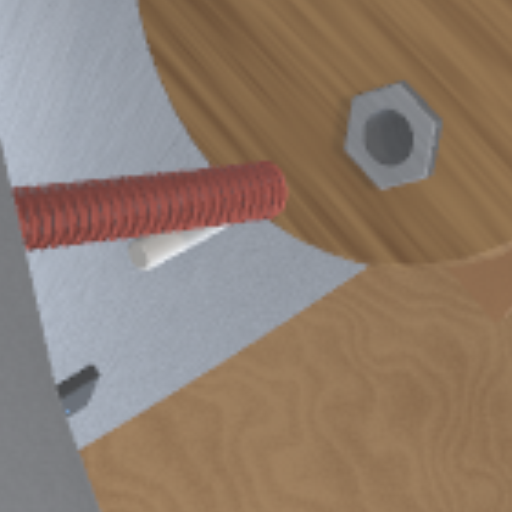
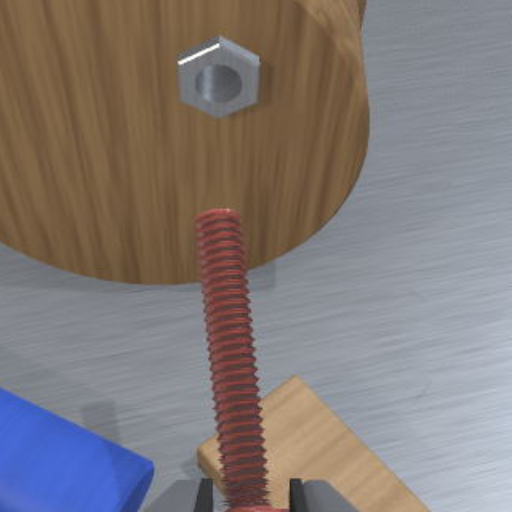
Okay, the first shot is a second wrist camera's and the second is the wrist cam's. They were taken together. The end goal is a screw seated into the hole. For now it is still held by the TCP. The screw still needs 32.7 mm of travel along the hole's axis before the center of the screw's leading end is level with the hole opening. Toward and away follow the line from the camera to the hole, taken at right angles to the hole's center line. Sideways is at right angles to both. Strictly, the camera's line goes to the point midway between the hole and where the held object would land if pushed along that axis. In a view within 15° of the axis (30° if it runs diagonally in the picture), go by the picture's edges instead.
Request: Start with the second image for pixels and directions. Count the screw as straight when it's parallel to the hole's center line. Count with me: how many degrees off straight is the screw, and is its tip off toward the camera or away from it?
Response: 15.5 degrees, toward the camera.
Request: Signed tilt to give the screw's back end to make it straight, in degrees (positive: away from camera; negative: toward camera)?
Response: -15.5°
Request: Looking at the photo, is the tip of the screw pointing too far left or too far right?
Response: It's pointing too far left.
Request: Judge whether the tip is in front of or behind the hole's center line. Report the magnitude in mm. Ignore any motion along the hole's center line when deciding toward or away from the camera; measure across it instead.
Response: 0.2 mm in front
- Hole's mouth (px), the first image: (388, 137)
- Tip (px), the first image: (269, 189)
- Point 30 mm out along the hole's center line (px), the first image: (281, 182)
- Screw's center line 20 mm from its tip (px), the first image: (146, 205)
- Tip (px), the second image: (217, 217)
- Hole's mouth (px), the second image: (218, 84)
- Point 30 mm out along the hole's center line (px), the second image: (216, 206)
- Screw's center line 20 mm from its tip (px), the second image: (229, 330)
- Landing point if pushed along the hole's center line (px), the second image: (220, 83)
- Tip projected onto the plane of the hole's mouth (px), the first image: (387, 139)
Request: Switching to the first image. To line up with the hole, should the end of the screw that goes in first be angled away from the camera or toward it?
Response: away
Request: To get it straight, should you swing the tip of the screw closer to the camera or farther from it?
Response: farther
